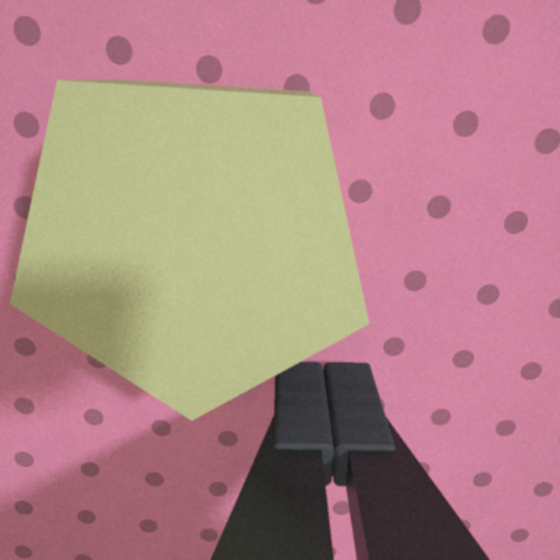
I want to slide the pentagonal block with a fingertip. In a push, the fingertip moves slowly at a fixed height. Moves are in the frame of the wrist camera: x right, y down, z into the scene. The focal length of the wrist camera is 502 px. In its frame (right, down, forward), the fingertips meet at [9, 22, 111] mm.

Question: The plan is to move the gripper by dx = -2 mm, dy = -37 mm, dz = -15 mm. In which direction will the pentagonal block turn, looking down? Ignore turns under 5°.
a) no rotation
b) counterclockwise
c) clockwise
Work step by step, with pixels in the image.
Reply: The push goes from [322, 378] to [317, 204].
In the image, it goes mostly up.
The center of mass is at [203, 232]. Projected to the push's height, it's at [210, 220].
The push's line passes right of the center of mass.
Pushing up, right of the center of mass, turns it counterclockwise.
Answer: b

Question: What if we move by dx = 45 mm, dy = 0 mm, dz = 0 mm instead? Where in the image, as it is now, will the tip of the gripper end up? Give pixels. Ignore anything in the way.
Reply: [522, 378]
